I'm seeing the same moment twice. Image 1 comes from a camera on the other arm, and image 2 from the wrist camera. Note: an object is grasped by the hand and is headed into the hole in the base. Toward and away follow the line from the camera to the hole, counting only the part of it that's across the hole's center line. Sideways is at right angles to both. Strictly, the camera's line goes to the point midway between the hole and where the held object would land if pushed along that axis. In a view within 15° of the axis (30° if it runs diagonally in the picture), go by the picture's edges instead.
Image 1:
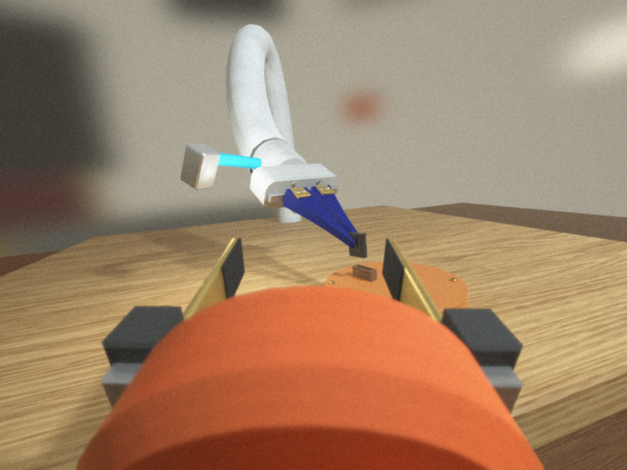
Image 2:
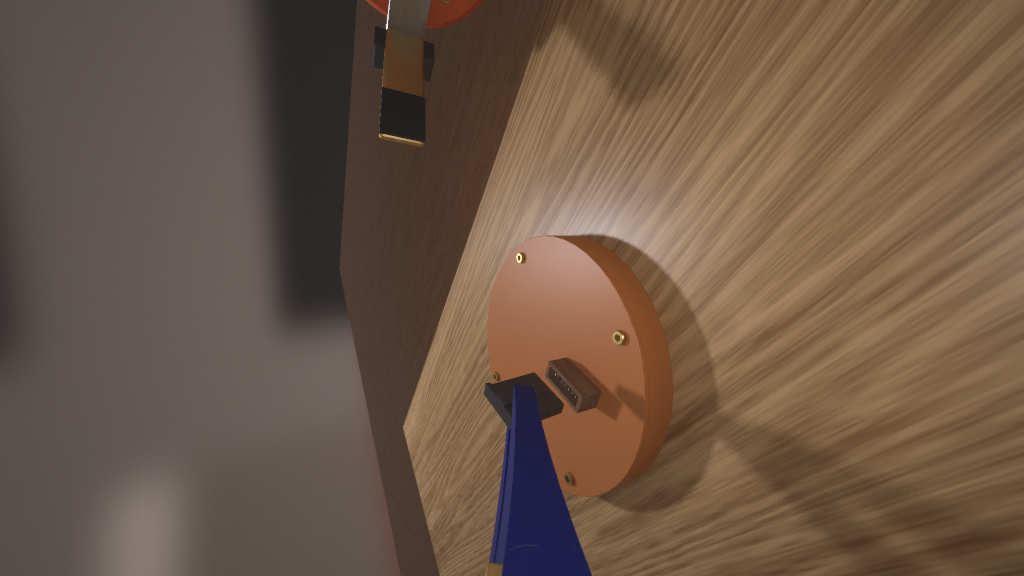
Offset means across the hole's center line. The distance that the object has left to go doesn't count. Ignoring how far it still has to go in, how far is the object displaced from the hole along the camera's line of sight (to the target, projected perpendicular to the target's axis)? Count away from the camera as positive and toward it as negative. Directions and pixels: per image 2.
-5.4 mm
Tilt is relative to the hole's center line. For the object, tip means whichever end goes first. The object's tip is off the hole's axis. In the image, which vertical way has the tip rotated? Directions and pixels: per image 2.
Up
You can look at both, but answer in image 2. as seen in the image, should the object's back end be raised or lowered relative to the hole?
it should be raised.
